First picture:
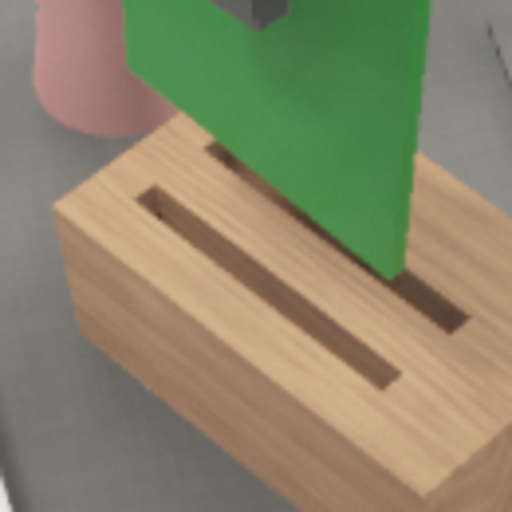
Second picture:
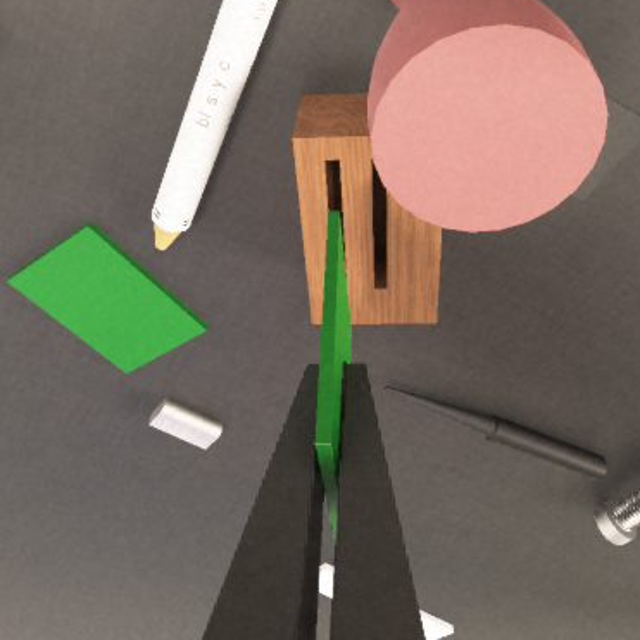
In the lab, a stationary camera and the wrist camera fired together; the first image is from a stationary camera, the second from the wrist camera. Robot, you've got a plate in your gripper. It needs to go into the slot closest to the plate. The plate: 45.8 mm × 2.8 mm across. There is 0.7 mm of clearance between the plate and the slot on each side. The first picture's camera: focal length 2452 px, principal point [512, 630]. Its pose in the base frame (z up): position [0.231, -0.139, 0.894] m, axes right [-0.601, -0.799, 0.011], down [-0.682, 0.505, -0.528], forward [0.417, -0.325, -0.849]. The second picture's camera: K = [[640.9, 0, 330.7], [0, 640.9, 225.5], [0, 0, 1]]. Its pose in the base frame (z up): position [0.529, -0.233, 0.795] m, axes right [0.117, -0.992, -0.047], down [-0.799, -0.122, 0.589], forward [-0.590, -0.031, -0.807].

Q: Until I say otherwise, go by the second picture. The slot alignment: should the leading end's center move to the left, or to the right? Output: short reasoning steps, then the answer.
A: Leading end at [340, 275], slot at [336, 229]
Gap along the axis ≈ 20.9 mm
Pushed straight in, it lands at [343, 228]
Its miss has a component of 6.5 px to the right
Scale that way ≈ 3.4 px/mm
Offset = 6.5 / 3.4 = 1.9 mm
So: left

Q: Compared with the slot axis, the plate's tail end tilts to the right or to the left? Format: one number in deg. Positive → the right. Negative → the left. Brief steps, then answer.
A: Leading end at [340, 275]
50 mm back along its center line: [335, 449]
If it were straight, that would be at [332, 433]
The difference has a component of 4.3 px to the right
At about 4.81 px/mm, that's 4.3 / 4.81 = 0.9 mm
Its tail end leans asin(0.9 / 50) = 1° that way, so its leading end points to the left
So: 1

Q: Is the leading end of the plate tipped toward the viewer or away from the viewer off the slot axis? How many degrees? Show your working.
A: If it were straight, the plate would be seen about 41° from end-on
It's seen about 47° from end-on
Its tail end leans 47 - 41 = 6° away from the viewer, so its leading end points toward the viewer
So: 6 degrees toward
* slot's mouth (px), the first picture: [265, 284]
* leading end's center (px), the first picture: [263, 166]
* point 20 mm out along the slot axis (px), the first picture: [253, 180]
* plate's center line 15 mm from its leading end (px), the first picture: [264, 87]
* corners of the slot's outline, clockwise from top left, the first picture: [132, 199], [155, 183], [404, 373], [381, 392]
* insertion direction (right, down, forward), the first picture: [-0.01, 0.53, 0.85]
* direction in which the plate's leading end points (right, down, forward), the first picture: [-0.10, 0.46, 0.88]
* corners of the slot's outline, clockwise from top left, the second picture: [324, 160], [339, 159], [347, 289], [334, 289]
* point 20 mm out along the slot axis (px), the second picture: [333, 273]
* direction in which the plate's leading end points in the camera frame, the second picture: [0.03, -0.68, 0.74]
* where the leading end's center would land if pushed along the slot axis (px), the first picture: [275, 275]

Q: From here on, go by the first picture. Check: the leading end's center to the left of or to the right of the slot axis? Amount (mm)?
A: 1.4 mm right

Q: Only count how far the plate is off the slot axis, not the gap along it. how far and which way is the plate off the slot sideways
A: 1.4 mm right
